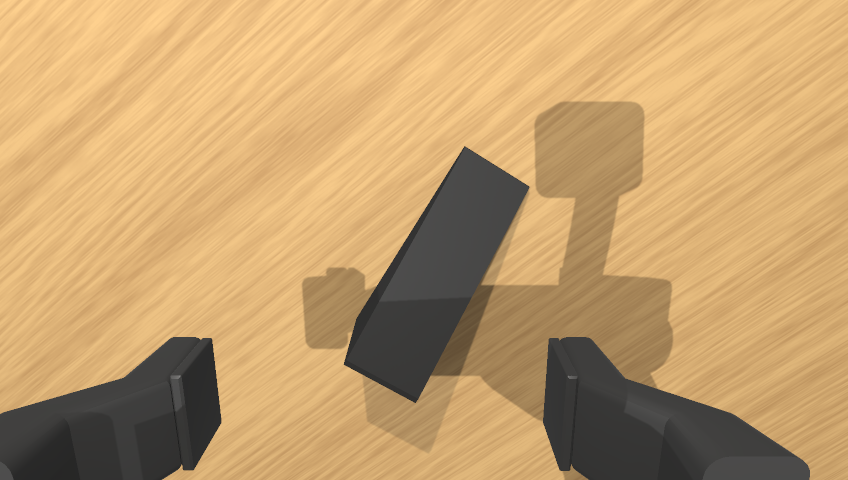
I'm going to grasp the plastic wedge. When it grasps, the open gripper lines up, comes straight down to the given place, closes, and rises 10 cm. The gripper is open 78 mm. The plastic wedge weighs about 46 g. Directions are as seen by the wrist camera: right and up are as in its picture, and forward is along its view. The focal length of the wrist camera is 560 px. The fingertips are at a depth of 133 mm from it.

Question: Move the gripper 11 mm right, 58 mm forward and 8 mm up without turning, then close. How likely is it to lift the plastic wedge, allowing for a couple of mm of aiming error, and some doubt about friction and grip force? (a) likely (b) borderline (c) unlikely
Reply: c

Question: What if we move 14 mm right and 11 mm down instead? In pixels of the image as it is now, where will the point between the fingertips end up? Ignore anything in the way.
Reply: (438, 426)

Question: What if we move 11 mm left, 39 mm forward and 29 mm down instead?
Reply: (355, 442)
